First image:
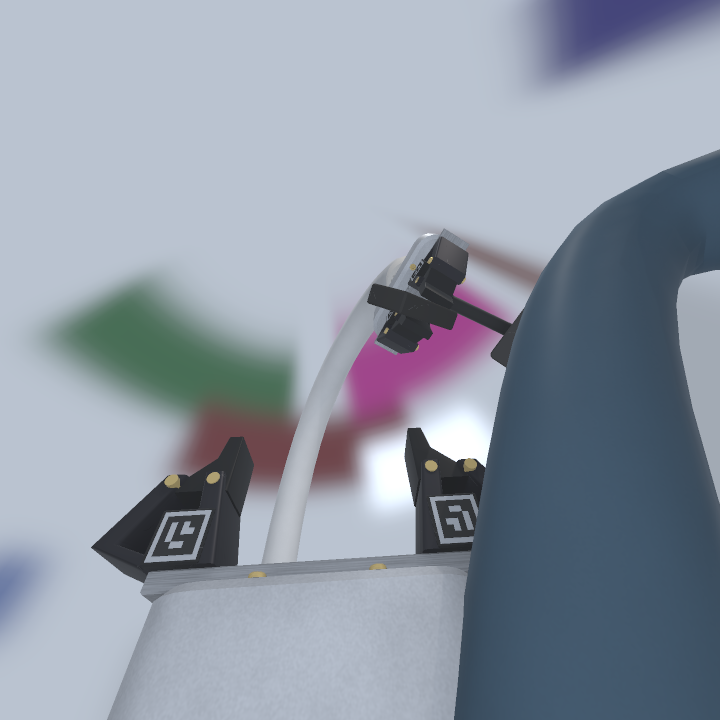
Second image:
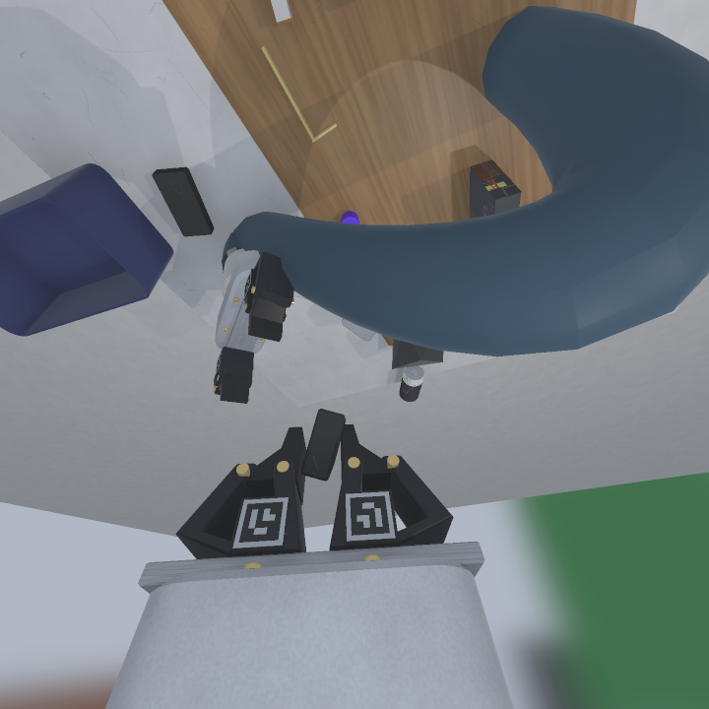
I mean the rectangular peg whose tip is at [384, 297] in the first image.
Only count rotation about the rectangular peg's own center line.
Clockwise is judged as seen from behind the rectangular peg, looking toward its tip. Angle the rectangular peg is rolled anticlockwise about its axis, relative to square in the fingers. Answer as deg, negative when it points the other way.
-18
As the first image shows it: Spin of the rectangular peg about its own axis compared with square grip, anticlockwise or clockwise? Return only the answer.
Anticlockwise
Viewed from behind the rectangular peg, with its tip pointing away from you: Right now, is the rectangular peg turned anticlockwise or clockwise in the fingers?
Clockwise
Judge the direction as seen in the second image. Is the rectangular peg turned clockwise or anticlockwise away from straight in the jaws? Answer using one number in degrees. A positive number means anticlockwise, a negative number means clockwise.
-18
